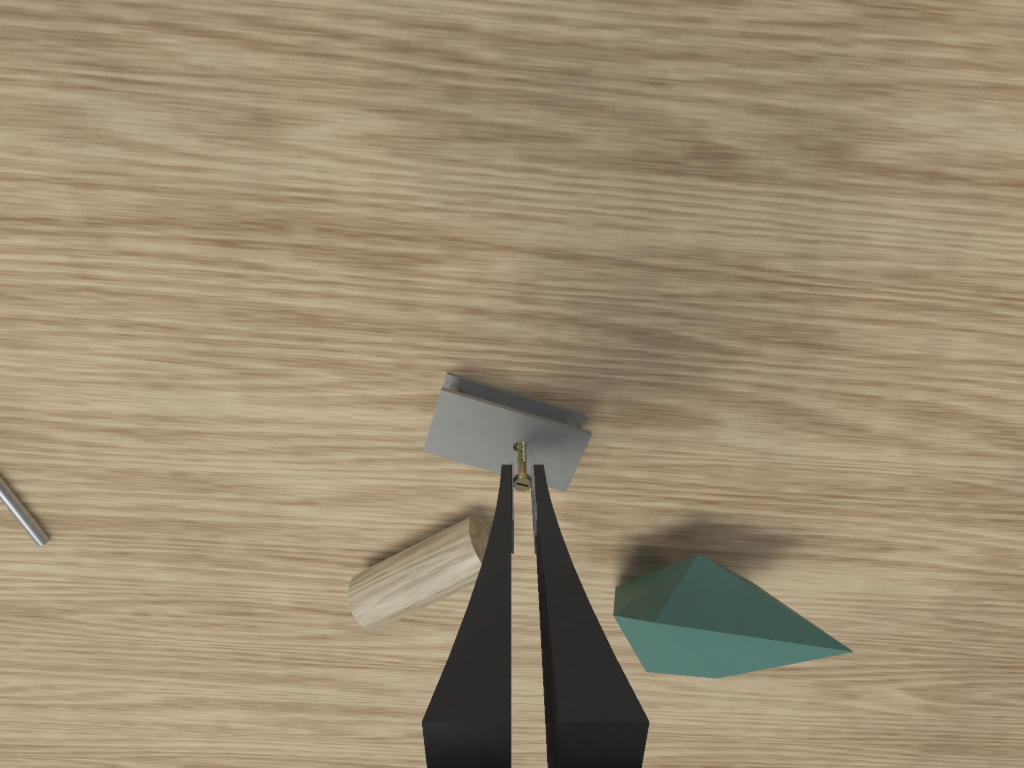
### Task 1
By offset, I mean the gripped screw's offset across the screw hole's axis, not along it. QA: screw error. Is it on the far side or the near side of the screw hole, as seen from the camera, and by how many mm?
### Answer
Near side, 1.5 mm
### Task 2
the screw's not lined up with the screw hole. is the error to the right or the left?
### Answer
to the right
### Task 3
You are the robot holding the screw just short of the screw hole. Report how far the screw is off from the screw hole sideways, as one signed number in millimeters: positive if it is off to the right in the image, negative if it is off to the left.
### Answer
+1.8 mm
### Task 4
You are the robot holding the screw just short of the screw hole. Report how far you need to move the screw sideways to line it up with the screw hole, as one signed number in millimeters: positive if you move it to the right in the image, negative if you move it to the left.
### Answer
-1.8 mm
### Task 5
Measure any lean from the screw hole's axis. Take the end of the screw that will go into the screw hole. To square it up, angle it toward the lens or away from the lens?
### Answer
Away from the lens
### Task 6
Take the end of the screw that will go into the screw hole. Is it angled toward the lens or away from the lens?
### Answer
Toward the lens
